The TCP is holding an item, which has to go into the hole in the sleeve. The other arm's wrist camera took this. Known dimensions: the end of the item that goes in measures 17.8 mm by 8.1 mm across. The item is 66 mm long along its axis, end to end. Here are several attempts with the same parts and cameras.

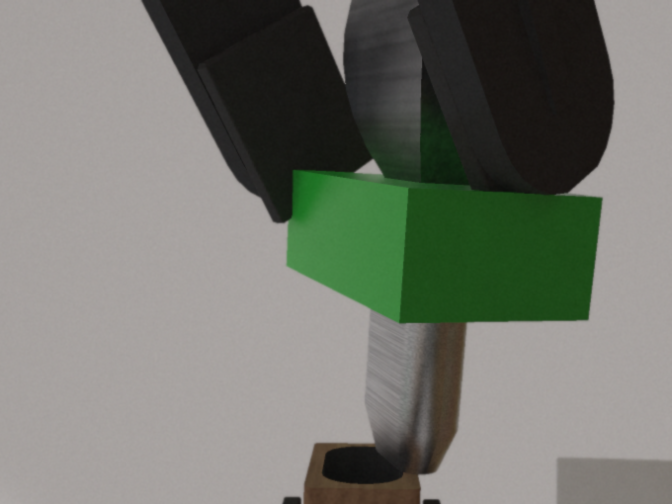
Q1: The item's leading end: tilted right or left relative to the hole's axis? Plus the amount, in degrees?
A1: 2° left
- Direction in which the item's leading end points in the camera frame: [-0.06, 0.97, 0.23]
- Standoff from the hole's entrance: 1 mm

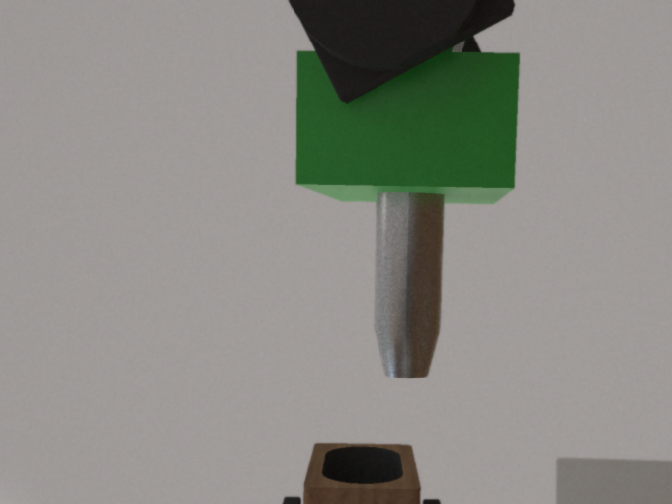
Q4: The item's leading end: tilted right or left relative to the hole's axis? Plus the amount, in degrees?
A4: 0°
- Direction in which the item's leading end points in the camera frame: [-0.02, 0.99, 0.13]
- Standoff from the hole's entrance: 12 mm

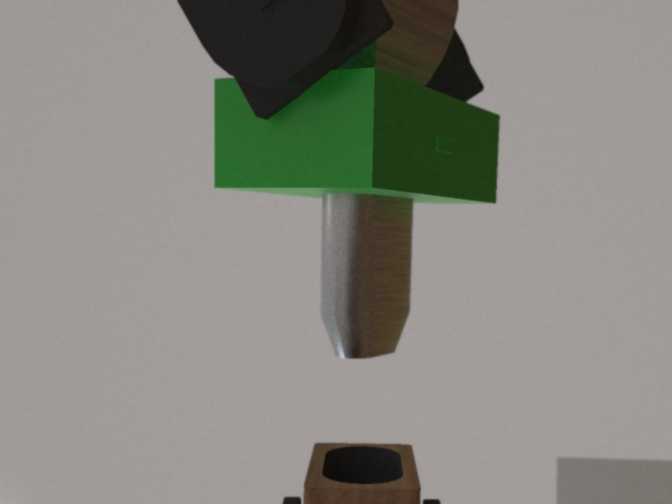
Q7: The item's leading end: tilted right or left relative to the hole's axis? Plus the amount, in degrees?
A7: 0°
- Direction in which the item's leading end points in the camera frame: [-0.03, 0.99, 0.14]
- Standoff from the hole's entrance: 13 mm

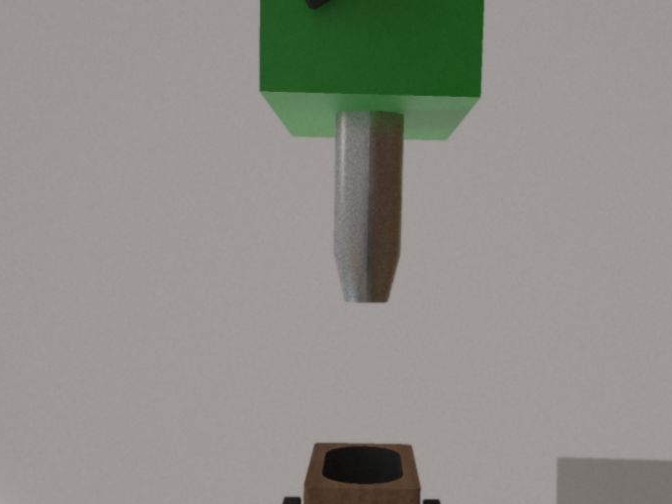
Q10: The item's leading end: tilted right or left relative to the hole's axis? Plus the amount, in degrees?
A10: 0°
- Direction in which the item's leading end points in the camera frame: [-0.02, 0.99, 0.13]
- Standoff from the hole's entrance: 21 mm

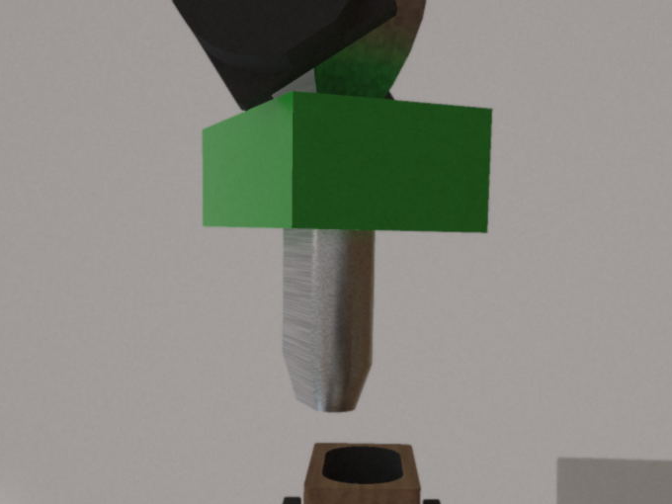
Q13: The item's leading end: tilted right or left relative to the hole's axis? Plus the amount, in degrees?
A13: 0°
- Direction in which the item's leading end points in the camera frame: [-0.02, 0.99, 0.14]
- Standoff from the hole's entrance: 8 mm

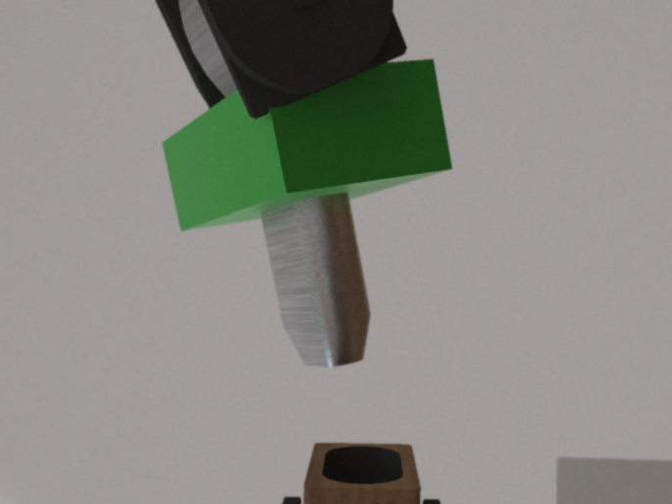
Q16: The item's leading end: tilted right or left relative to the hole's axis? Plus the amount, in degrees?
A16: 12° right
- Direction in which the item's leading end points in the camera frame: [0.18, 0.98, 0.12]
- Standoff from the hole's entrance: 12 mm
